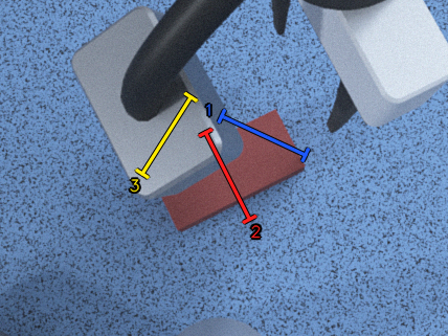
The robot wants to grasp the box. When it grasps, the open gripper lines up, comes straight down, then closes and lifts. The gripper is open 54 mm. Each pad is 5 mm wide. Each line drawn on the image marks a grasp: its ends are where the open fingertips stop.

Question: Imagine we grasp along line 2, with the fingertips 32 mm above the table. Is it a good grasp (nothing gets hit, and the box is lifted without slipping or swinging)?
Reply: No.
